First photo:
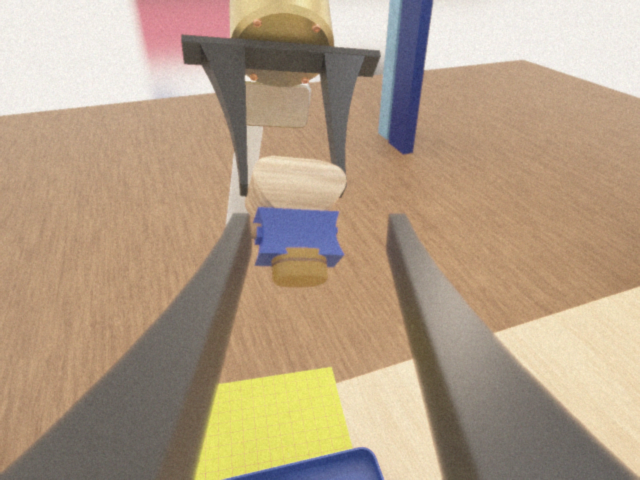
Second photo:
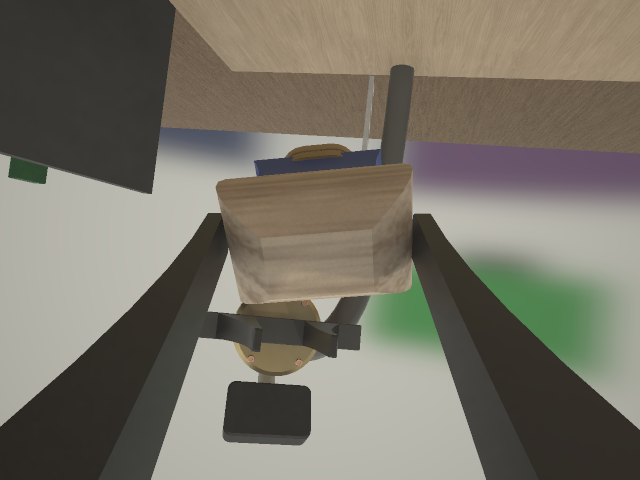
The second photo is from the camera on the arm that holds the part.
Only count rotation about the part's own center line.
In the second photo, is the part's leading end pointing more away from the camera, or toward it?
away
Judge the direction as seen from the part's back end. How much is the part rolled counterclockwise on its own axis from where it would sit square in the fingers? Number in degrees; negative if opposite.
5
